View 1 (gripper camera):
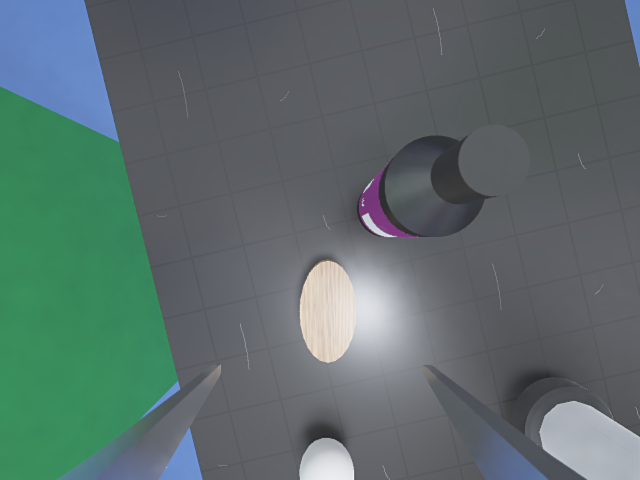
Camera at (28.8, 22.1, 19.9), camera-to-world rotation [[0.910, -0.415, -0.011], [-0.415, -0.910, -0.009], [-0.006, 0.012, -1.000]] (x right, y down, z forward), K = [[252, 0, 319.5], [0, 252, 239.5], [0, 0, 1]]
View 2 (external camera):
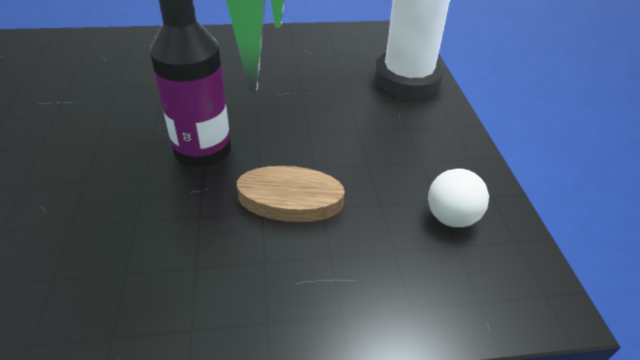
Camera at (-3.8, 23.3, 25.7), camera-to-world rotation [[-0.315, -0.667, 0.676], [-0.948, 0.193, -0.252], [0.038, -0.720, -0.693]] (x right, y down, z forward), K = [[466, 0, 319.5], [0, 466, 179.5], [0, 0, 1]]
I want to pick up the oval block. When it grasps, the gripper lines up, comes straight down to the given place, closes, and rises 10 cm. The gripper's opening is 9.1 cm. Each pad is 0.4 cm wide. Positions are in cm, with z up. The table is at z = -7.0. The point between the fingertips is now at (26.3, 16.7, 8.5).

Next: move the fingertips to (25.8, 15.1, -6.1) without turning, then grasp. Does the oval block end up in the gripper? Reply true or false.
true

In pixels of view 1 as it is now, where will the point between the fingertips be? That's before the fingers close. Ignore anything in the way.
(324, 310)

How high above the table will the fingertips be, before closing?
0.9 cm
